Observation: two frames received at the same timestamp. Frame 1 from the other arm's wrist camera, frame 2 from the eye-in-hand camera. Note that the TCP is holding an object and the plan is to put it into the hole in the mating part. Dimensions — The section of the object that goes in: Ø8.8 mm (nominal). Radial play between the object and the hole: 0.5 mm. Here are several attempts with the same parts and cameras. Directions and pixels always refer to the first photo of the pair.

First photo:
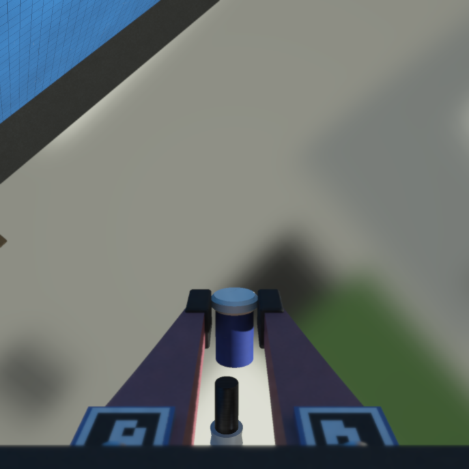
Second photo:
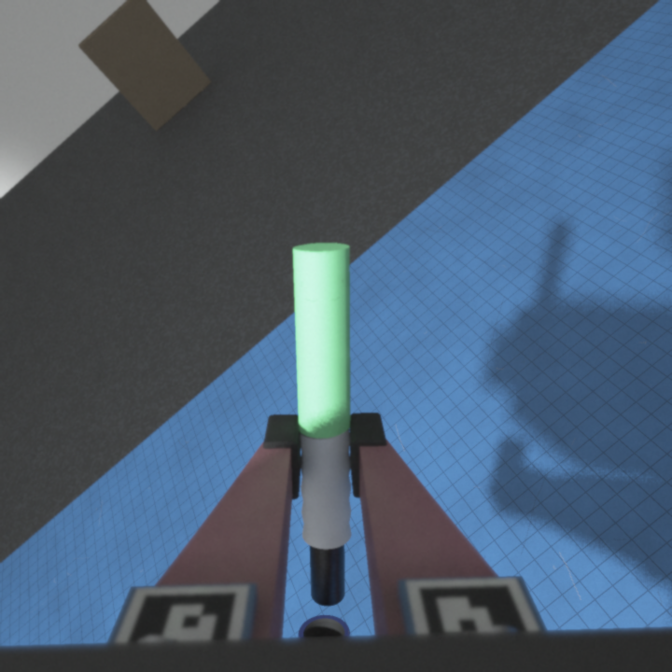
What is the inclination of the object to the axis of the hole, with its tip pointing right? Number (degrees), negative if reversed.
0.3

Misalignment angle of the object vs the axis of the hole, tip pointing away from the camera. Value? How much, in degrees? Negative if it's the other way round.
0.7

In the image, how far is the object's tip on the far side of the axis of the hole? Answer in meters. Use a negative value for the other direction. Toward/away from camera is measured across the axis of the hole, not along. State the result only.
0.0007

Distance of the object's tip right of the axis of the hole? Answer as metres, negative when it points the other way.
-0.0028

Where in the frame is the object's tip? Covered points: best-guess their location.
(226, 382)

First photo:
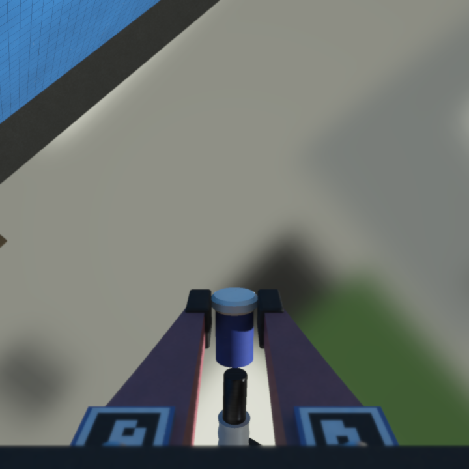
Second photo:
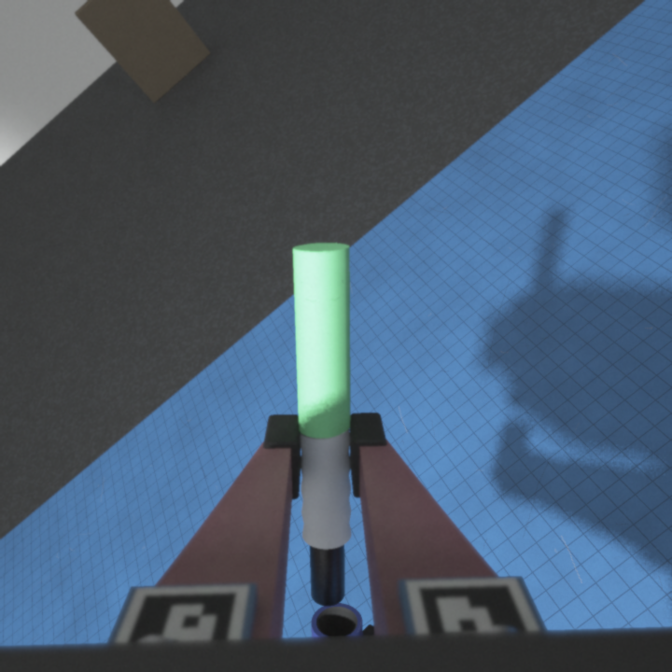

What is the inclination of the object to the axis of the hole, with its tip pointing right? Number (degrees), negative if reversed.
1.6

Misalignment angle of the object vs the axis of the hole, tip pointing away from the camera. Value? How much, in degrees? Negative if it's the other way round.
-1.1

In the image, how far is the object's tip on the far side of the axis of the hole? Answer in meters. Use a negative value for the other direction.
0.0025

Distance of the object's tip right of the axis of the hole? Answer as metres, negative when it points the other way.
0.0004

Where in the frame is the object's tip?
(235, 373)

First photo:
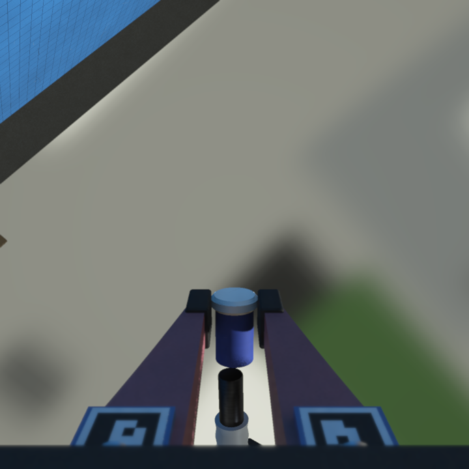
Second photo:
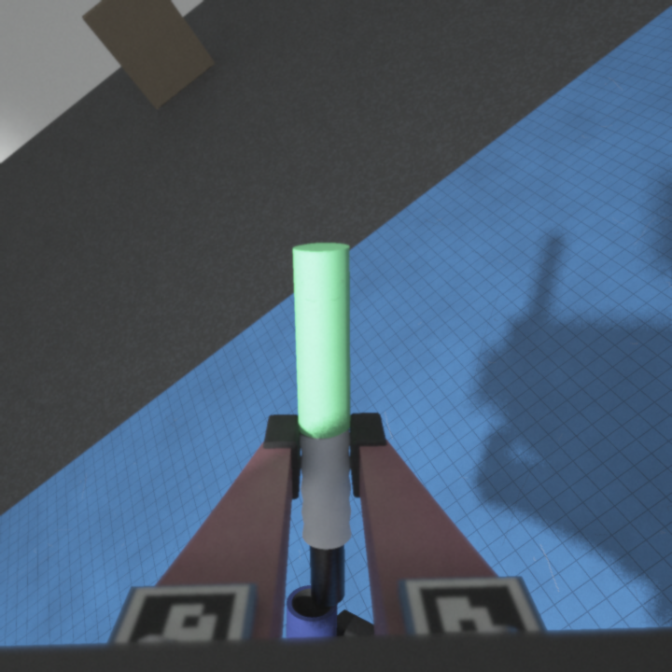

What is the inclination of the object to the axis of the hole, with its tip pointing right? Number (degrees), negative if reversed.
-1.2

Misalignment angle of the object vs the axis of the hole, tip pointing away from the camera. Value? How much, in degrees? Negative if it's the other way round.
-2.4

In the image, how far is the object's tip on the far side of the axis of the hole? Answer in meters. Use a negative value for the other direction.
-0.0041

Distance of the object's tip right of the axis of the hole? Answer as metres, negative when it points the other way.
-0.0014

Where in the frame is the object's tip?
(230, 374)

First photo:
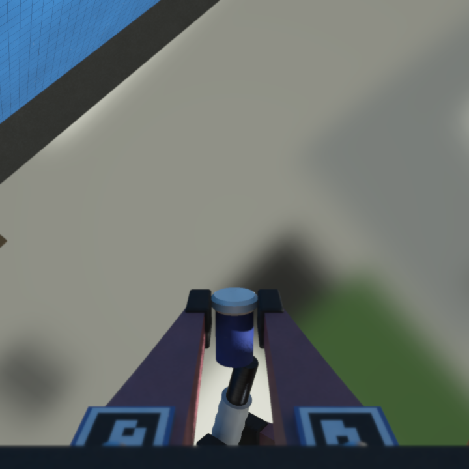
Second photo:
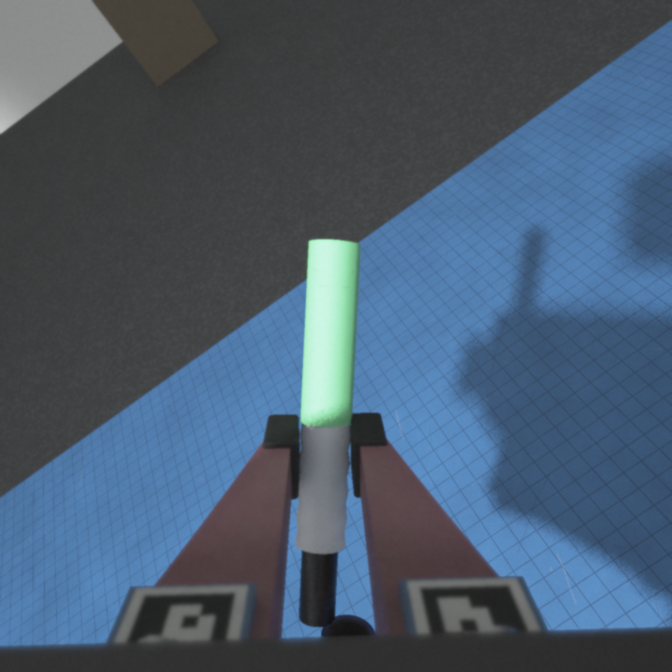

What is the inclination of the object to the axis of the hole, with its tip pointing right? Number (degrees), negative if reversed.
12.5

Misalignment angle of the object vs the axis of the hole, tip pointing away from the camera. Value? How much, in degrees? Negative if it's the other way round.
-11.1

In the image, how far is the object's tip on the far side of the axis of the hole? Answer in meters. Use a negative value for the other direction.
0.0064

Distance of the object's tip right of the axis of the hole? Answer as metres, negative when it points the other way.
0.0047

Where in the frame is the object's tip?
(247, 360)

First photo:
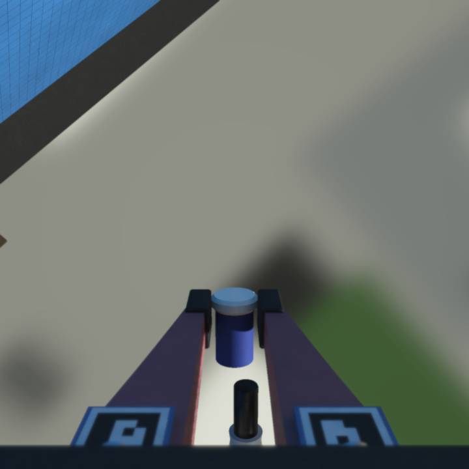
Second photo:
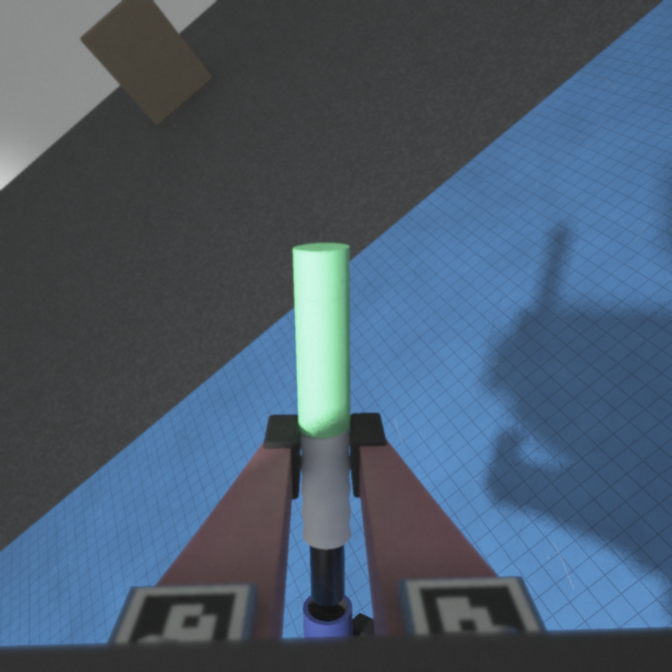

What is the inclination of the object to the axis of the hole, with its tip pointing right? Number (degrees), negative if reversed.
0.0

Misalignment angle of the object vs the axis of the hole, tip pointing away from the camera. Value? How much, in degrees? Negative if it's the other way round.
0.0

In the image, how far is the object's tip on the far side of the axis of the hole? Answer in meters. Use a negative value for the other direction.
-0.0036

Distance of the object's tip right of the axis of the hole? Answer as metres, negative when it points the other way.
0.0041

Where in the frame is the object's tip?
(246, 385)
